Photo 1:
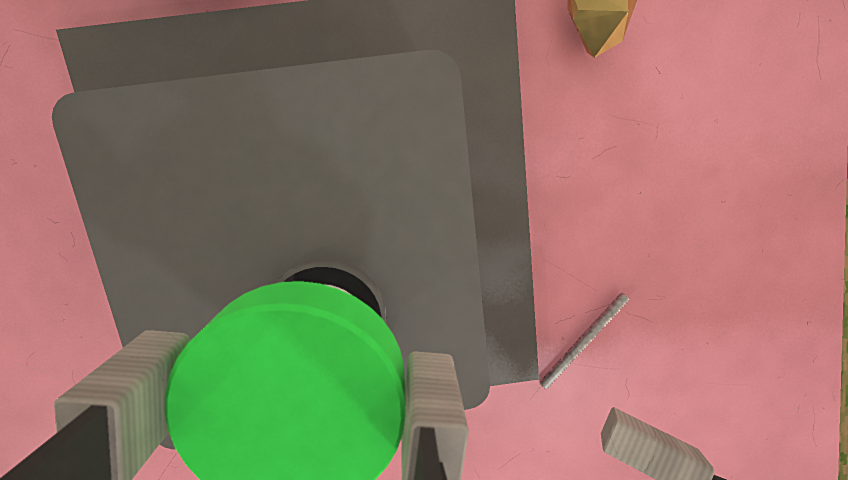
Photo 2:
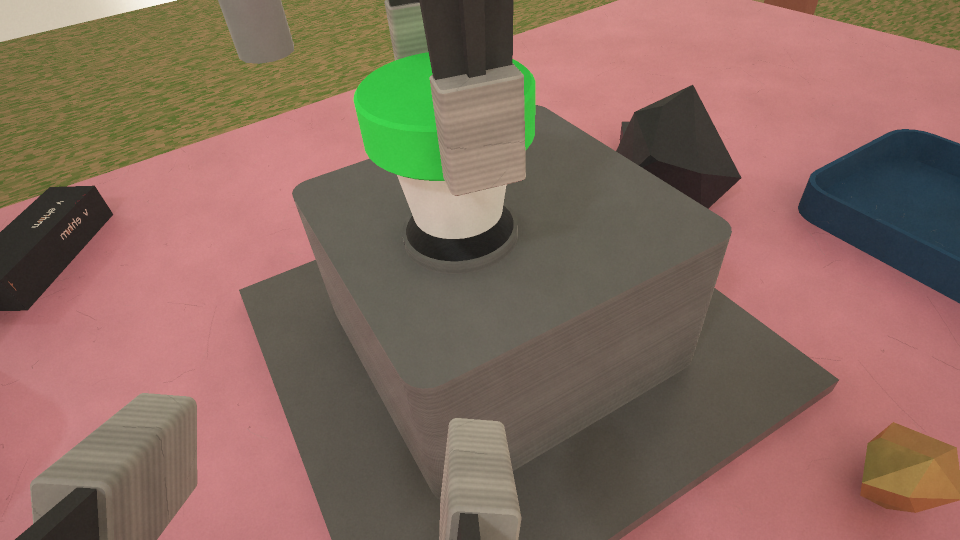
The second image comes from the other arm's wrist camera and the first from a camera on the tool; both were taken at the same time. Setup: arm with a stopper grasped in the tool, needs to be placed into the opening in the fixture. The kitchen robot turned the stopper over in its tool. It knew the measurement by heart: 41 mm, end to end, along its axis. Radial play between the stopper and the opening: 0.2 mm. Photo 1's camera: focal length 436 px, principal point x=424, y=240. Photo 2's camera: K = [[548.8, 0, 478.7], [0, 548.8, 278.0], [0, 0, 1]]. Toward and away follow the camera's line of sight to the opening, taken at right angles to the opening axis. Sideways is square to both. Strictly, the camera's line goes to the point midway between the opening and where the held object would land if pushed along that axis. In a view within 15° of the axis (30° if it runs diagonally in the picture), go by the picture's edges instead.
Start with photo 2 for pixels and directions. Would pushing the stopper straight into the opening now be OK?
Yes. It's lined up and straight, so slide it straight in.
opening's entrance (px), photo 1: x=324, y=321
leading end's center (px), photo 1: x=321, y=329
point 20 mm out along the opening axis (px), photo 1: x=311, y=353
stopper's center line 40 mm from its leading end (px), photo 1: x=287, y=415
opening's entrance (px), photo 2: x=459, y=225
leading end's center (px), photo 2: x=458, y=210
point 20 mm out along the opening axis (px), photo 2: x=453, y=171
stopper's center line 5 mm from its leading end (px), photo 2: x=456, y=197
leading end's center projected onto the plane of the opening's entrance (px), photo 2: x=459, y=225
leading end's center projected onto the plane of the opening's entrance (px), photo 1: x=324, y=321
